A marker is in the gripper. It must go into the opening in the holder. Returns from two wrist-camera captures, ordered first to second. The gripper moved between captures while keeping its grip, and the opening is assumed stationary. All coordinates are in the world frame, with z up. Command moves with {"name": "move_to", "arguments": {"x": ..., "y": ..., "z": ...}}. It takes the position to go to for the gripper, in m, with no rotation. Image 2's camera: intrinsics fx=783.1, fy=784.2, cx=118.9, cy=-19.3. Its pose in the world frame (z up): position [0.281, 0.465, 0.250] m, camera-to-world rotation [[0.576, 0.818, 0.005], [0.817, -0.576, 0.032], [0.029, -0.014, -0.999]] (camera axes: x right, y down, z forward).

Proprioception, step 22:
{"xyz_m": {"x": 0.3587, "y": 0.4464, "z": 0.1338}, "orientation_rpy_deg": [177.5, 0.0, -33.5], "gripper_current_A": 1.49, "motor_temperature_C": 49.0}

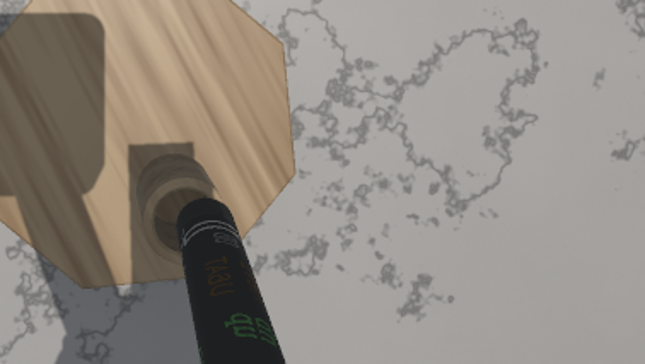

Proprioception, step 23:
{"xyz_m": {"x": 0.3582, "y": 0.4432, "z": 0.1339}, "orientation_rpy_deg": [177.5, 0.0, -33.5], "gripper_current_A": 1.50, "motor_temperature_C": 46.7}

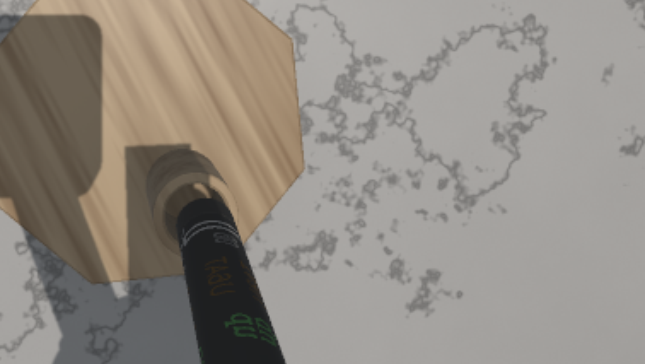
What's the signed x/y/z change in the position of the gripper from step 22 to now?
{"x": -0.0005, "y": -0.0032, "z": 0.0001}
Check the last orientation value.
[177.5, 0.0, -33.5]
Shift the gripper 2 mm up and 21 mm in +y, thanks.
{"name": "move_to", "arguments": {"x": 0.3582, "y": 0.4642, "z": 0.1359}}
